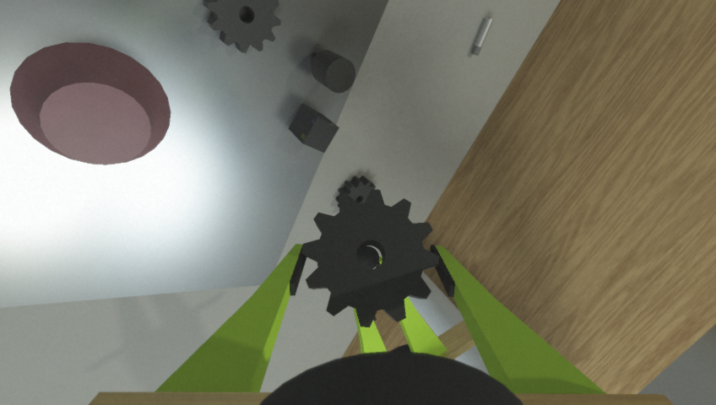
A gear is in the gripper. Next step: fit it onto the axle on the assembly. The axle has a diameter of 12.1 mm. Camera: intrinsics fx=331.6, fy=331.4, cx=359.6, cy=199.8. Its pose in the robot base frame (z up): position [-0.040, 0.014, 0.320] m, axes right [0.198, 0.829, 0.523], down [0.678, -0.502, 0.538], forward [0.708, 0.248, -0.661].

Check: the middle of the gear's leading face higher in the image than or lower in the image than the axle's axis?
Lower
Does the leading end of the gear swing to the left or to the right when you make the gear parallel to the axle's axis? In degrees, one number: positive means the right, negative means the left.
-2.1
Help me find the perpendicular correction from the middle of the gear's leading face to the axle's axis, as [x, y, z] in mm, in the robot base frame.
[-0.9, 1.3, -1.8]
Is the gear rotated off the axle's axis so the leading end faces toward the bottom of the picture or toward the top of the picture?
Up
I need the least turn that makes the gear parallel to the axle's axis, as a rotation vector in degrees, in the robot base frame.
[-2, -3, -4]
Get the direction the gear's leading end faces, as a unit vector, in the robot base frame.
[0.87, 0.08, -0.49]
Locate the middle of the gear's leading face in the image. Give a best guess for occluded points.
(368, 258)
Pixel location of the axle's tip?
(367, 257)
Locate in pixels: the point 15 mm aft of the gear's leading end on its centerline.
(370, 254)
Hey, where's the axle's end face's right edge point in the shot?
(379, 257)
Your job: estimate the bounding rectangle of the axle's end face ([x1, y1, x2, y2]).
[355, 246, 379, 269]
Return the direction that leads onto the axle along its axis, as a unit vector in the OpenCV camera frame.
[-0.06, 0.36, 0.93]
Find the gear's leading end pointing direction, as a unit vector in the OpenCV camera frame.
[-0.02, 0.28, 0.96]
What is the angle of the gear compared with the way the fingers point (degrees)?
33.8°
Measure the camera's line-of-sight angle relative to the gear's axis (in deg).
7.0°
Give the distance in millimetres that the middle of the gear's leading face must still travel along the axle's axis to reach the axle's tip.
Can't tell exactly when looking along the axis: about 5 to 22 mm. A side view would help.
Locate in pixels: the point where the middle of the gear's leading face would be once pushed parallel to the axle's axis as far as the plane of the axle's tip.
(367, 262)
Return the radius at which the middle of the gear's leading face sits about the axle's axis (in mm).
2.4 mm
